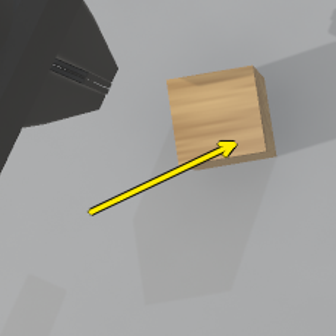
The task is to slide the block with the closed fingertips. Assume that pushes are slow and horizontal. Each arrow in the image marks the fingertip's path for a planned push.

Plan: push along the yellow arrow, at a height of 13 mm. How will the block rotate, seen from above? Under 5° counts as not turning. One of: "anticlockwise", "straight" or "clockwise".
anticlockwise

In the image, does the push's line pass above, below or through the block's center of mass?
Below it

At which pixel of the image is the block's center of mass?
(223, 119)

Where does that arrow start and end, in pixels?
From (91, 212) to (233, 144)
